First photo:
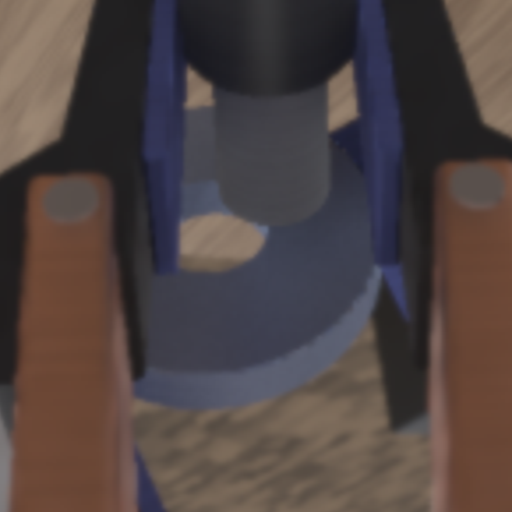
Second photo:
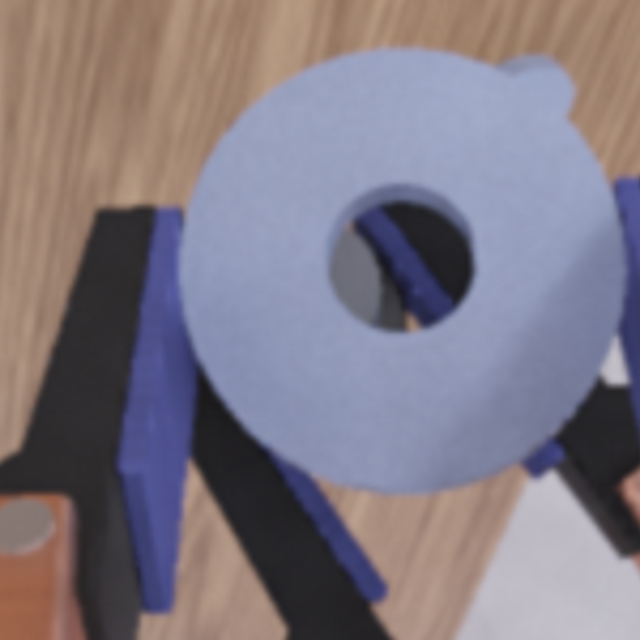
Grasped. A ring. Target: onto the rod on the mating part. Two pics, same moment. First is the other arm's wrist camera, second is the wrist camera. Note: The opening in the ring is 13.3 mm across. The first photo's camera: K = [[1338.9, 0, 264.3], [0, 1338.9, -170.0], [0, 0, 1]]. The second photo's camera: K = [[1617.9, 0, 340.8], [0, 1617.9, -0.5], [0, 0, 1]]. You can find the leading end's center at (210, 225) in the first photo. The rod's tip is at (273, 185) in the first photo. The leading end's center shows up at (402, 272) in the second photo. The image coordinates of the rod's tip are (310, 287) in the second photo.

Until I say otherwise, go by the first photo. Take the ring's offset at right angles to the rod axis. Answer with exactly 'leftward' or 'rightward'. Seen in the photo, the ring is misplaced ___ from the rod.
leftward
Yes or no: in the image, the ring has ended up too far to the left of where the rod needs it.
Yes
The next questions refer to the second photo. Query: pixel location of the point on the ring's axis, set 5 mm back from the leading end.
(401, 258)
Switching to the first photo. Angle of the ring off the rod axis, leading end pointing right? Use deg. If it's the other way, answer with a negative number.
0
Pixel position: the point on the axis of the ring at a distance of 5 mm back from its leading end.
(212, 254)
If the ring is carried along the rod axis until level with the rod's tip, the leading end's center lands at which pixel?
(209, 213)
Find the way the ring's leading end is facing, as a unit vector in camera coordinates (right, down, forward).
[-0.03, -0.84, -0.54]
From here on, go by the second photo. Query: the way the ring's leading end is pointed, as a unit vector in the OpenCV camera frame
[0.05, 0.38, 0.92]
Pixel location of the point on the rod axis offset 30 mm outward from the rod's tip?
(297, 216)
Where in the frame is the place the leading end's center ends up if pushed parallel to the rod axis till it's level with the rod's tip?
(401, 275)
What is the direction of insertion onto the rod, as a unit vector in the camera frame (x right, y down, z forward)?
[0.01, 0.34, 0.94]
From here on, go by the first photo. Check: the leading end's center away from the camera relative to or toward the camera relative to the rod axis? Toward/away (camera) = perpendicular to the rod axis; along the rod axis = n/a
toward
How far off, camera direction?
3.8 mm too close to the camera.
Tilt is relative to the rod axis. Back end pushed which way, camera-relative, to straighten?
Toward the camera.
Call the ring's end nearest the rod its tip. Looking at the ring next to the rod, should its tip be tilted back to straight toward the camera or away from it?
Its tip should be tilted back away from the camera.
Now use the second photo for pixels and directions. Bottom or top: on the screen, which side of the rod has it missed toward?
top
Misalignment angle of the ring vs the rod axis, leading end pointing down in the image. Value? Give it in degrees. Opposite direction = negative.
3
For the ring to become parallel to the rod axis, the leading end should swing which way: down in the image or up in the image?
up
